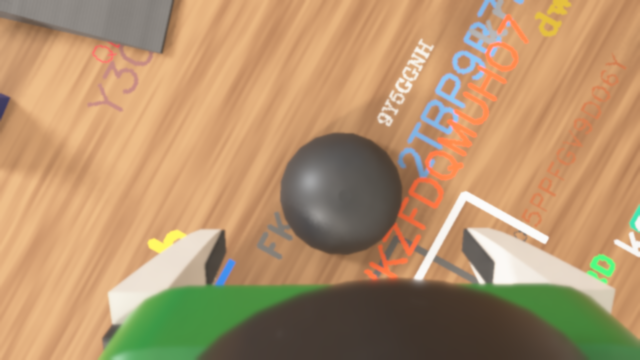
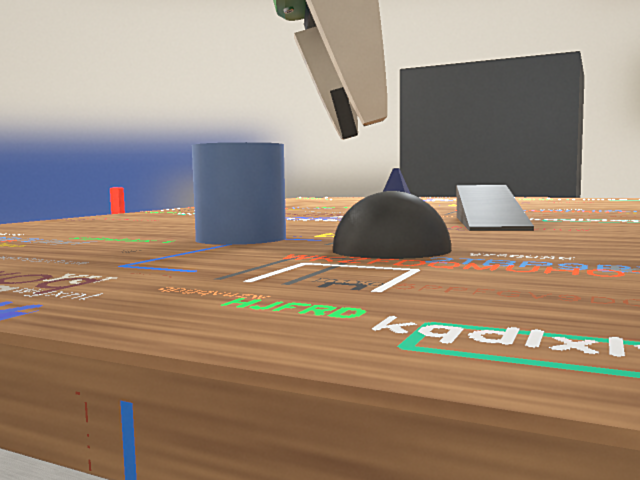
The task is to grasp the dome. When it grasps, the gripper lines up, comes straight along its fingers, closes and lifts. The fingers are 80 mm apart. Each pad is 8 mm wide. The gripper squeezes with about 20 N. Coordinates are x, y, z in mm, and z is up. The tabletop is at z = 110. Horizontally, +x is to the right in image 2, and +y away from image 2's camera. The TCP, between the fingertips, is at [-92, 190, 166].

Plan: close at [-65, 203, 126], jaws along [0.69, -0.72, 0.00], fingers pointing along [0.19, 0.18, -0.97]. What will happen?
It slips out as the fingers close.
